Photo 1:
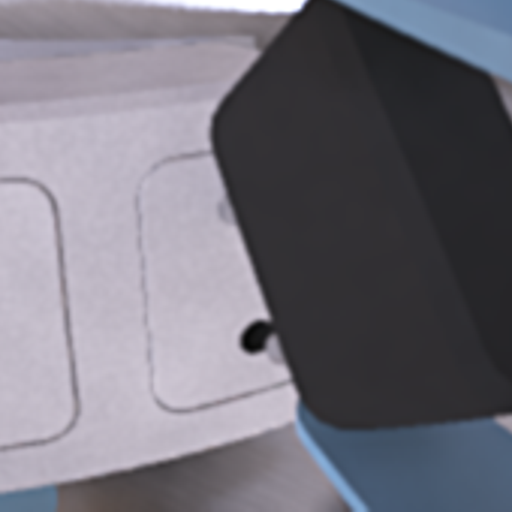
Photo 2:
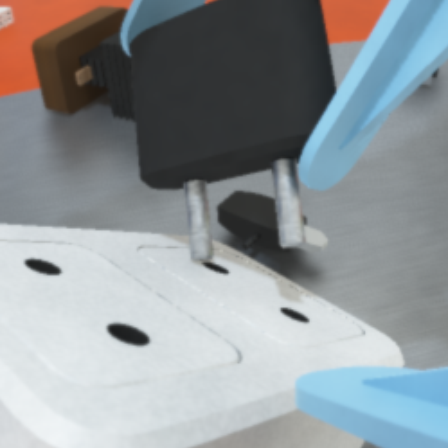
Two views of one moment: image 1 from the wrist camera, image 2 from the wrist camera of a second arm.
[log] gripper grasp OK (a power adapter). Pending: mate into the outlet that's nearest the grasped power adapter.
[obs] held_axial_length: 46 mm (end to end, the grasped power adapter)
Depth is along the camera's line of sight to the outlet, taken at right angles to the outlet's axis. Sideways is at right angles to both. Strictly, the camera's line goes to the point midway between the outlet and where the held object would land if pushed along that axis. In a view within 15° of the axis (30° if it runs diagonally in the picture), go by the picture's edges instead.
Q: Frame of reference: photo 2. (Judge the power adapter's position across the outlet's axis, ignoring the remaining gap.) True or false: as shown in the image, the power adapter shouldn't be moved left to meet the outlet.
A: True

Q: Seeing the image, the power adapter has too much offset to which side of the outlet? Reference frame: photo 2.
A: The left

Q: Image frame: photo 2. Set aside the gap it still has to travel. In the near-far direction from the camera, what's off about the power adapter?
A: It's too near the camera.

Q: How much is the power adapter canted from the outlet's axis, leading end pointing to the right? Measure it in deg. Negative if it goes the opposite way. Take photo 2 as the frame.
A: 27

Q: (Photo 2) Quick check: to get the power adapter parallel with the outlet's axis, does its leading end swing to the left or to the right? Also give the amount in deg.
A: 27° left

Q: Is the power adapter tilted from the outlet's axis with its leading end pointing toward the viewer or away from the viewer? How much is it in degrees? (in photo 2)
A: 17° toward

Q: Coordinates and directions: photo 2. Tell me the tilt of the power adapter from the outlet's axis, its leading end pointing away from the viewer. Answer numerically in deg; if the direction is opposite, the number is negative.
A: -17
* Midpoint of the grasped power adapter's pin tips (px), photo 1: (256, 279)
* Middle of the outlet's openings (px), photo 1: (255, 276)
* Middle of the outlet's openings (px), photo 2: (253, 290)
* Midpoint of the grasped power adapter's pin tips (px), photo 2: (245, 253)
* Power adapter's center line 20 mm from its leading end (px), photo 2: (234, 143)
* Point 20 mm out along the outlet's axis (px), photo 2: (294, 187)
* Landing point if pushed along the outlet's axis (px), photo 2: (233, 284)
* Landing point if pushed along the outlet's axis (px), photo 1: (234, 264)
